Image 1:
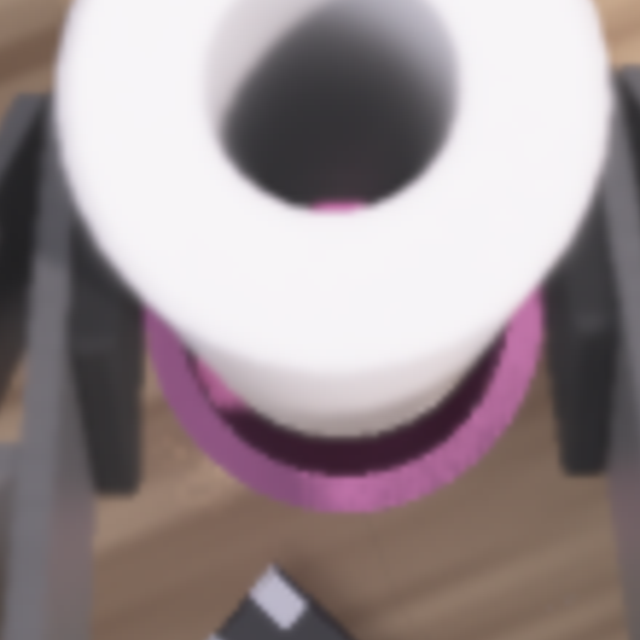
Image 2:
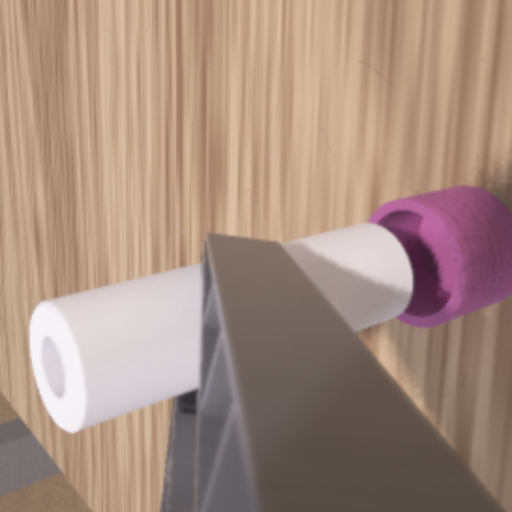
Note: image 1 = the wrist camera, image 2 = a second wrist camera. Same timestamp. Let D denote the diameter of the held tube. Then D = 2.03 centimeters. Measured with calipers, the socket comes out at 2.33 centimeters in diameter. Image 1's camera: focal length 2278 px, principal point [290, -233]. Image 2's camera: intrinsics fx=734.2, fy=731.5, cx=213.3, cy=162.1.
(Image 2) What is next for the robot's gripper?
It's lined up and straight, so push it straight in.
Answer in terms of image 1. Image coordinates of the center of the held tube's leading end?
[340, 276]
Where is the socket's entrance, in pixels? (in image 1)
[343, 303]
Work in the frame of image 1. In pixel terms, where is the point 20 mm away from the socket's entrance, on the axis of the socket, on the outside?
[342, 274]
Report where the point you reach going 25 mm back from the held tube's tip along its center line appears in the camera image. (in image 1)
[338, 231]
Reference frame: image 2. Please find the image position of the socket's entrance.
[409, 263]
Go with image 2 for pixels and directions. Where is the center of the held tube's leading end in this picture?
[374, 271]
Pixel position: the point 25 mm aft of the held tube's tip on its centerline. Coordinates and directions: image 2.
[281, 298]
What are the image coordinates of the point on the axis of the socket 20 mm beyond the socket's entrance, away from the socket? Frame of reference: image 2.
[341, 284]
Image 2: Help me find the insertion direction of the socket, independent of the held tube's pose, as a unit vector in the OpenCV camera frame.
[0.82, -0.13, 0.56]
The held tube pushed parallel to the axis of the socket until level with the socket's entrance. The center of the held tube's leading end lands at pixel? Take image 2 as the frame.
[406, 261]
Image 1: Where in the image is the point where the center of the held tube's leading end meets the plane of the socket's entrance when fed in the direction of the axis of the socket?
[341, 291]
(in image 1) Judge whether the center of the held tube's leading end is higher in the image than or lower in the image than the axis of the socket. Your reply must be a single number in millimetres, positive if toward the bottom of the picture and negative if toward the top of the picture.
-0.9
